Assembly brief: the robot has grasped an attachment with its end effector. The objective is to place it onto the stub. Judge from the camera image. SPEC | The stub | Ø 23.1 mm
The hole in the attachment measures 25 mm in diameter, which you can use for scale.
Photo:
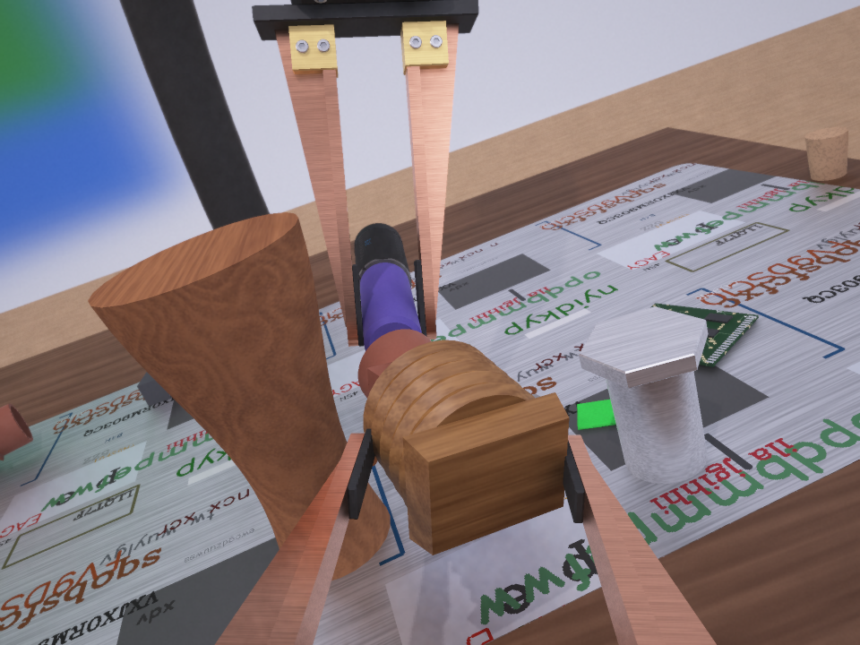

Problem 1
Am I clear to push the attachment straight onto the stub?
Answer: No. Tilt the attachment's back end 17.5 degrees left, pivoting on its leading end. Move the attachment 4 mm away from the camera. Then push it straight on.
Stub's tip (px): (394, 344)
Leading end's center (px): (398, 368)
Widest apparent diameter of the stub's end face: 49 px
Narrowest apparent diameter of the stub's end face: 43 px
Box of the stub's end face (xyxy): [369, 322, 418, 365]
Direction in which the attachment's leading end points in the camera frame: [-0.42, -0.37, 0.83]
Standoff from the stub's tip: 25 mm
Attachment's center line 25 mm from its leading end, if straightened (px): (404, 408)
